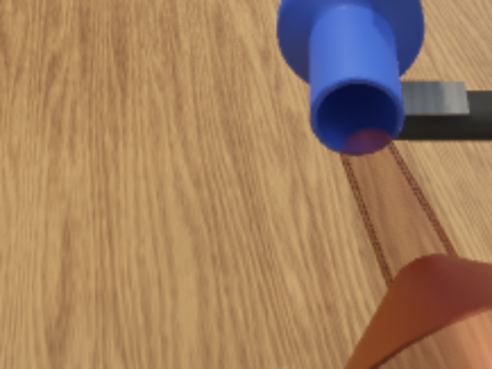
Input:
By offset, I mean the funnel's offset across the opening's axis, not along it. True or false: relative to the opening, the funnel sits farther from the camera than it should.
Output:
True
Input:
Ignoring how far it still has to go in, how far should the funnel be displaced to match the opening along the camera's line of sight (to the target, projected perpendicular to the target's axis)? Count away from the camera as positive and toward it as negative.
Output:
-5 mm
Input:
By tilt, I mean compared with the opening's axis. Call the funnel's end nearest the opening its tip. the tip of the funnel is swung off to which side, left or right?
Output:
left
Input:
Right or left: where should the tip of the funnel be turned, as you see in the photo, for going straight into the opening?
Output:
right
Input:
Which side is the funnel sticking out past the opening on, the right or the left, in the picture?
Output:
right
